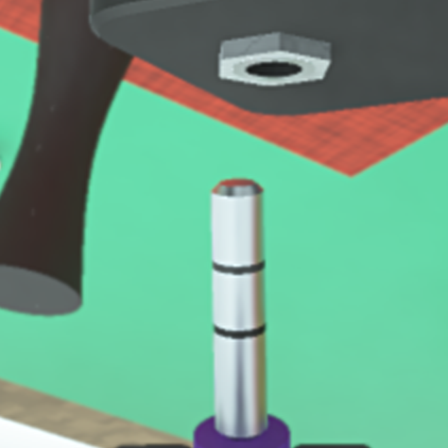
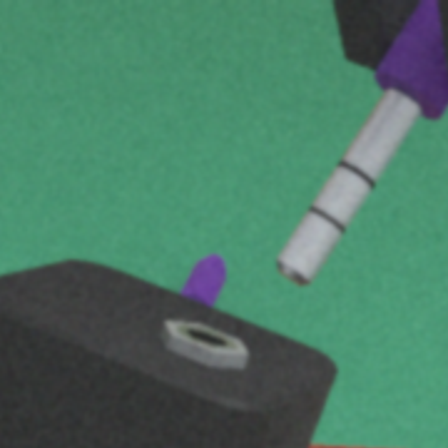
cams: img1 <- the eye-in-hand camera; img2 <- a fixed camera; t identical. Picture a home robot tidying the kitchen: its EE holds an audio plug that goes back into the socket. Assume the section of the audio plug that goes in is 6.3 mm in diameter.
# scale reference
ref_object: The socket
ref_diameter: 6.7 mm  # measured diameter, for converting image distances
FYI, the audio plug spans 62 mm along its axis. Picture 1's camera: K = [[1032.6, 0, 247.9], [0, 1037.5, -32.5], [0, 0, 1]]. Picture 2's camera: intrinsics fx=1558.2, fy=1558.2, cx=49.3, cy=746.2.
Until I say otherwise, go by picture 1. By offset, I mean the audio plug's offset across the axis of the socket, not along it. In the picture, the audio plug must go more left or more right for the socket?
More right
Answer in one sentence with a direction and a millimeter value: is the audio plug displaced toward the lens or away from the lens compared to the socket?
It is displaced 9 mm away from the lens.
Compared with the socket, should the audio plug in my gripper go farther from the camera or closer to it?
It should go closer to the camera.
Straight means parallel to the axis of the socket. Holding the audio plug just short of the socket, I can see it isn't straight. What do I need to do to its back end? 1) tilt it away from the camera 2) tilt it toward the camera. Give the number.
2
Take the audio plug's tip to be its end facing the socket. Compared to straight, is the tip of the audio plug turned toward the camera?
Yes
